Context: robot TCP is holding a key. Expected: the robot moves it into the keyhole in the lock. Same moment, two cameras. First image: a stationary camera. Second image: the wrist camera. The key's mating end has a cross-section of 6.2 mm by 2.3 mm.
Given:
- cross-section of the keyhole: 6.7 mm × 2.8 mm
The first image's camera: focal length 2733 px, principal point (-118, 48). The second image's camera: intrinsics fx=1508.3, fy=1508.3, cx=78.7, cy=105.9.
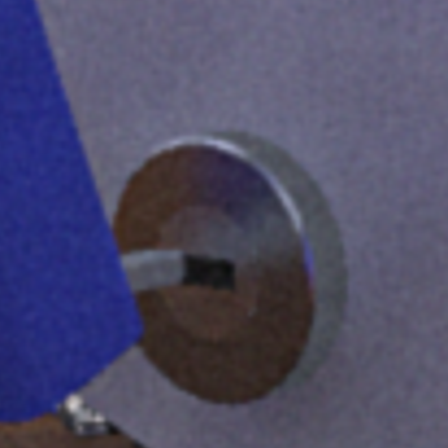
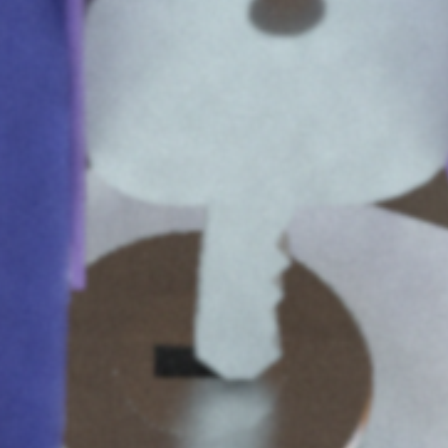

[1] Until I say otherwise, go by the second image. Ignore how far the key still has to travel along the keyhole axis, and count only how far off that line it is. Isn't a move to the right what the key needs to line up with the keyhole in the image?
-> No
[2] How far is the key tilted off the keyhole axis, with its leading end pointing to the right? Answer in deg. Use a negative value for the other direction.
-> -0.8
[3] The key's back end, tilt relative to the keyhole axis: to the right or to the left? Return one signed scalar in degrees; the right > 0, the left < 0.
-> +0.8
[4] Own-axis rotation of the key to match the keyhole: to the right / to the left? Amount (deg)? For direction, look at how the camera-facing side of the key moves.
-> left, 1.4°
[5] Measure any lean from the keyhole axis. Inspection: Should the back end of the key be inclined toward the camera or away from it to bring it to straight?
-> The back end should be inclined 2.3° away from the camera.
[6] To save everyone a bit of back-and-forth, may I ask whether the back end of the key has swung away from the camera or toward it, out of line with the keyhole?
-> Toward
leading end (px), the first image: (176, 262)
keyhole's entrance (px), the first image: (206, 272)
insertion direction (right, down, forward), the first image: [0.73, -0.11, 0.67]
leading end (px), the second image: (238, 364)
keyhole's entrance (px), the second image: (200, 362)
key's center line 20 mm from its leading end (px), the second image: (259, 190)
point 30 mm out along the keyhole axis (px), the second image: (219, 65)
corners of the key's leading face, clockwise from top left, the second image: (224, 349), (250, 349), (252, 378), (225, 378)
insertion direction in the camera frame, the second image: [0.03, 0.68, 0.74]
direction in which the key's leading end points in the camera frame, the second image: [0.02, 0.65, 0.76]
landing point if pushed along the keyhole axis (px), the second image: (237, 372)
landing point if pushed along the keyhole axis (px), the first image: (184, 260)
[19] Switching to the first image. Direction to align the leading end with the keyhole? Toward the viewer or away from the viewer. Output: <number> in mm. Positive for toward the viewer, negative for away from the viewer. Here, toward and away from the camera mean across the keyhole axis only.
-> +2.2
